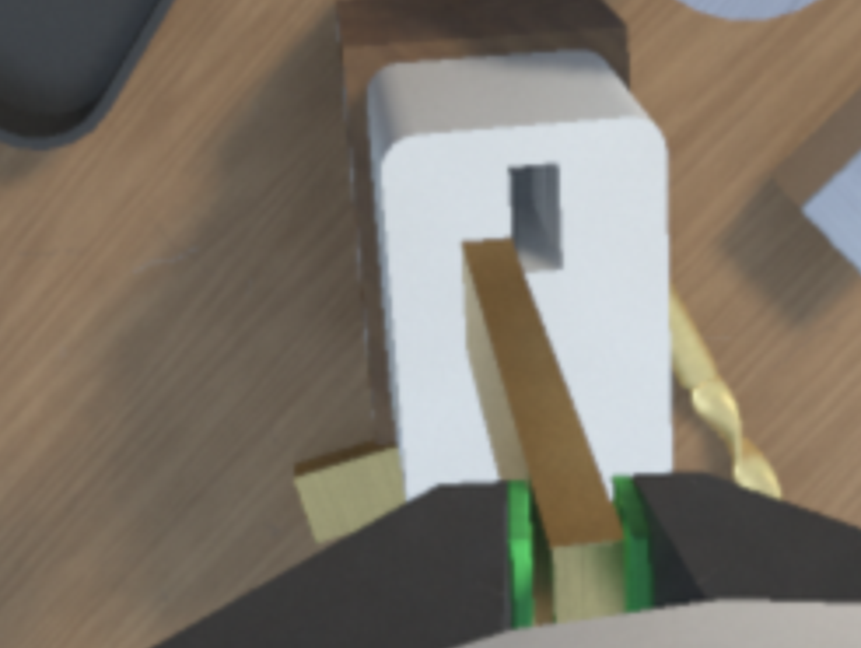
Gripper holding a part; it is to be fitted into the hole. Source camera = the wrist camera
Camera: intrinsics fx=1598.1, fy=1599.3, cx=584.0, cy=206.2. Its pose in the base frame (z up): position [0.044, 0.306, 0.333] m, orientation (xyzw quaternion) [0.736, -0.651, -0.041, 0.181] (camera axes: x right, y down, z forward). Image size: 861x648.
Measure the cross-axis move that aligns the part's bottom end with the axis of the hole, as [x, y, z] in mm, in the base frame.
[2.1, -11.6, 0.0]
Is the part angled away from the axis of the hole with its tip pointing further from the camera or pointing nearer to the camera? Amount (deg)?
0.6° nearer
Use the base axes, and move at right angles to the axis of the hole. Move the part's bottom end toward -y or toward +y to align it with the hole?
-y
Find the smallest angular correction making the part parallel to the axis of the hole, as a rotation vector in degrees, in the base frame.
[0, 1, 0]
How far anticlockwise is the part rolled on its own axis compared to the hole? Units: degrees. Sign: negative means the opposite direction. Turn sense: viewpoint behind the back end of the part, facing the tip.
-0.6
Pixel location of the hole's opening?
x=536, y=219
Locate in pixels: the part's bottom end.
x=488, y=295
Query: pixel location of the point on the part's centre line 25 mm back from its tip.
x=510, y=366
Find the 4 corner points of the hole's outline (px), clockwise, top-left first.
x=508, y=166, x=558, y=162, x=563, y=269, x=513, y=274
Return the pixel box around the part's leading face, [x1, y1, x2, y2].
[460, 236, 515, 352]
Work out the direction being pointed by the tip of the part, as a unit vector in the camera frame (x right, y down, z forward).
[-0.18, -0.33, 0.93]
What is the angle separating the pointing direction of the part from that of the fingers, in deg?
18.4
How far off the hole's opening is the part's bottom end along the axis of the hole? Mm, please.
31.4 mm
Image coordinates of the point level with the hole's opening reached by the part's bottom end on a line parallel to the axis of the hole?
x=465, y=225
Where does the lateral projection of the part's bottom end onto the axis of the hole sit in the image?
x=566, y=287
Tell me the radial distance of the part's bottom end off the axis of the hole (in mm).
11.8
